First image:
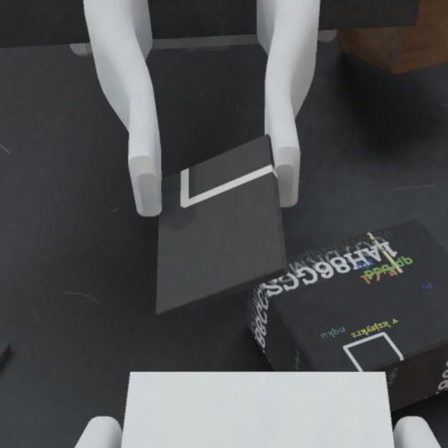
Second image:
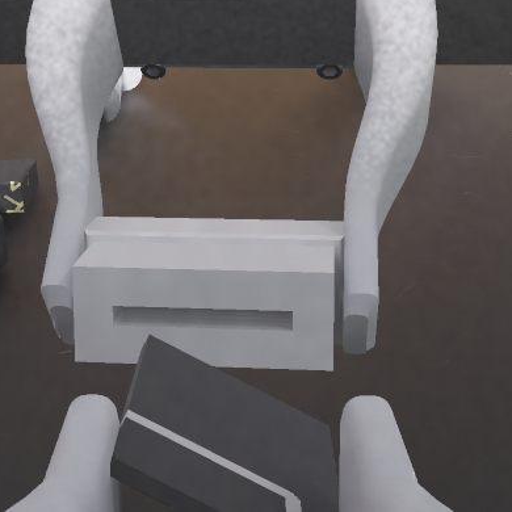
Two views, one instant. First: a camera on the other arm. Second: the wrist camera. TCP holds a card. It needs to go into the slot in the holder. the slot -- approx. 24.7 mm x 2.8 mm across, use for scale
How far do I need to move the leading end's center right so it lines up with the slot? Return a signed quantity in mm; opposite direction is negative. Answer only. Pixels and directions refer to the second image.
-6

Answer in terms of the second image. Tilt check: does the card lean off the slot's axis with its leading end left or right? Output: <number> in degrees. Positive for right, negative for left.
-4

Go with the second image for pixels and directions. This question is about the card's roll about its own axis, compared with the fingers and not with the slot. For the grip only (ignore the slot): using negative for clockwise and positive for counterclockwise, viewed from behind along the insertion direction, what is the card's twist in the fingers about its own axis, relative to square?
-28°

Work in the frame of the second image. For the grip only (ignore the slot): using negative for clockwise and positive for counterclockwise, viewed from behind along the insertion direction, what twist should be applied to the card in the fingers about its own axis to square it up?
28°

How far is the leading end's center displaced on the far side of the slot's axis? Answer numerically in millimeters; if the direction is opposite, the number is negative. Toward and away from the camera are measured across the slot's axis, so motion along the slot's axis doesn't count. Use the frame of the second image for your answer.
0

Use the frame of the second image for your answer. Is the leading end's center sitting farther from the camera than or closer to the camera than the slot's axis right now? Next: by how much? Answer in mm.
0 mm

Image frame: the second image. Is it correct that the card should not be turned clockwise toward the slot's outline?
Yes

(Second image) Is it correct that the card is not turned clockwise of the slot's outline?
No
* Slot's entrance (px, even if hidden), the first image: (257, 394)
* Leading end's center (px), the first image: (220, 295)
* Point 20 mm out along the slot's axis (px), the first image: (257, 284)
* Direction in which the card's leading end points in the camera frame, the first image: [0.06, 0.77, -0.64]
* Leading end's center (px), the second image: (235, 386)
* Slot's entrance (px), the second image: (201, 318)
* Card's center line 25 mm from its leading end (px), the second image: (230, 488)
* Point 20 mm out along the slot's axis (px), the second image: (182, 372)
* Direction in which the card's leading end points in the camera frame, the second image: [0.06, -0.18, 0.98]
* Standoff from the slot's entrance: 19 mm
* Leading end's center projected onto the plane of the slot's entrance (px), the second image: (247, 333)
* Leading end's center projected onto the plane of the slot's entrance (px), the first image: (216, 401)

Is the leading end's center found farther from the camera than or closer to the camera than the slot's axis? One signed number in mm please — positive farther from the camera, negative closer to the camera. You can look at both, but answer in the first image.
2

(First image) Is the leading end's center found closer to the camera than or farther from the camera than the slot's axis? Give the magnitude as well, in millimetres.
Farther, 2 mm
